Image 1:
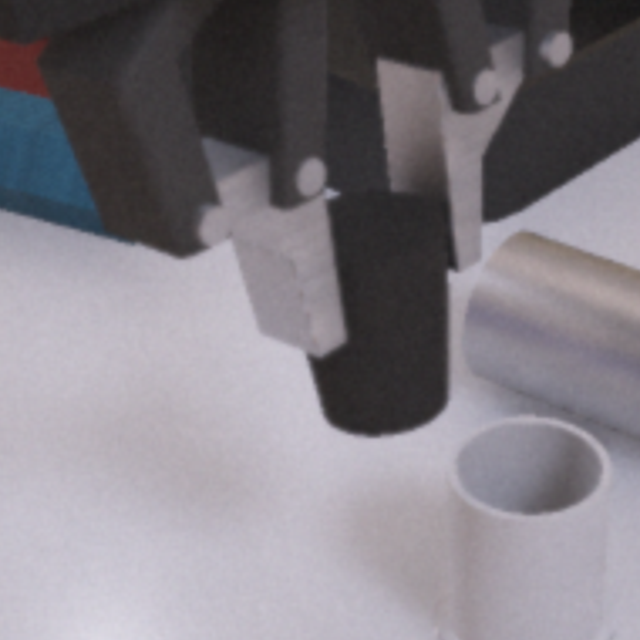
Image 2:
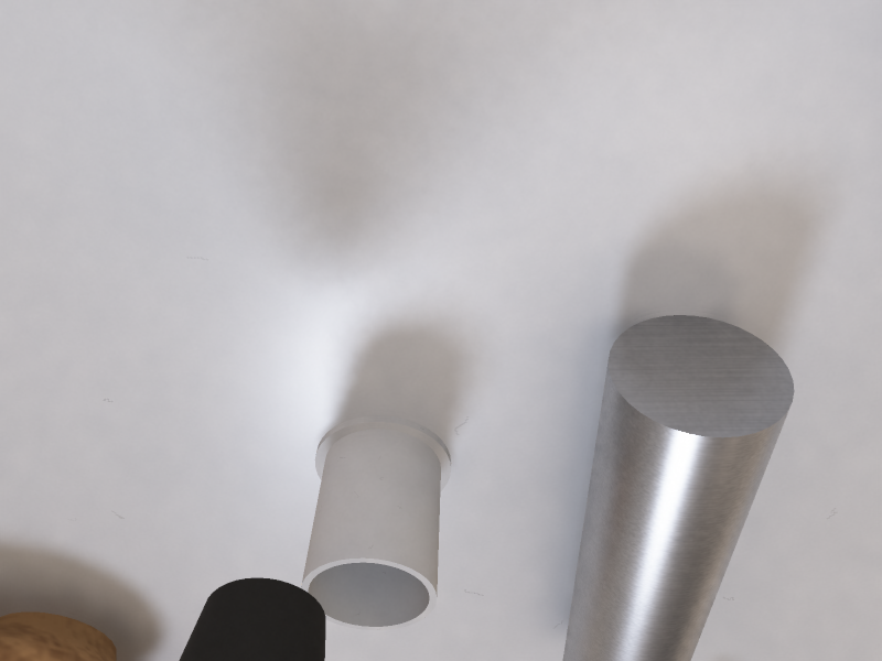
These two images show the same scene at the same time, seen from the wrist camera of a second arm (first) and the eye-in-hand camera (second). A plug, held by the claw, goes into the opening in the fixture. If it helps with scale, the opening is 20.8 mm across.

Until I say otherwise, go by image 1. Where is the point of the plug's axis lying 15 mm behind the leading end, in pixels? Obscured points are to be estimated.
(372, 306)

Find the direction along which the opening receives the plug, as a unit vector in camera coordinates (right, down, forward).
[-0.01, 0.82, 0.58]

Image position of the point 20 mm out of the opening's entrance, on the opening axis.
(532, 351)

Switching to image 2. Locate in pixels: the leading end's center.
(265, 617)

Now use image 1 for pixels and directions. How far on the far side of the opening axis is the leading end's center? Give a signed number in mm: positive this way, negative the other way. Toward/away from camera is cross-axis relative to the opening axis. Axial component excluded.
-1.3

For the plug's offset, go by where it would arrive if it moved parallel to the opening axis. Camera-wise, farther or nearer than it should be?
Nearer

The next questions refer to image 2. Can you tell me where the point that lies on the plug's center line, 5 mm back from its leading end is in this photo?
(258, 649)

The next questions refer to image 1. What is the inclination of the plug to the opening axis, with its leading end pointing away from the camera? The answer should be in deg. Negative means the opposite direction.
-6

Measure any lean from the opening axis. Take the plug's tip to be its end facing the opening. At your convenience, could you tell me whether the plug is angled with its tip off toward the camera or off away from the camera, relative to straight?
Toward

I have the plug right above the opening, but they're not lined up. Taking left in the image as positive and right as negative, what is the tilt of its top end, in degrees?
5°

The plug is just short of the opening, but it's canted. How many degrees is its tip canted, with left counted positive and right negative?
-5°

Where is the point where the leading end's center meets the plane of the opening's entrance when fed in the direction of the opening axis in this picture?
(387, 473)

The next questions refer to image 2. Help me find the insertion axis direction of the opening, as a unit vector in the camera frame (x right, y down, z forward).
[0.03, -0.64, 0.77]

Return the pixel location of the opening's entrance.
(369, 596)

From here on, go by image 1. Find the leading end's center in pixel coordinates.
(385, 402)

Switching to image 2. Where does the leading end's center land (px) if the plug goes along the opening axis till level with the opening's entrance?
(282, 542)

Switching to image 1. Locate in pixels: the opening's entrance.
(529, 466)

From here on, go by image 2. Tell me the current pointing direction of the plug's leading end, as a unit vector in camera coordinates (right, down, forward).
[0.00, -0.53, 0.84]

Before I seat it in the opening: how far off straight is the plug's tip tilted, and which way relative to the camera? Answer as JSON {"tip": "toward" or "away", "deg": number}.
{"tip": "away", "deg": 8}

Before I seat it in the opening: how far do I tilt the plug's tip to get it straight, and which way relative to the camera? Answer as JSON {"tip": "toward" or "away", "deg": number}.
{"tip": "toward", "deg": 8}
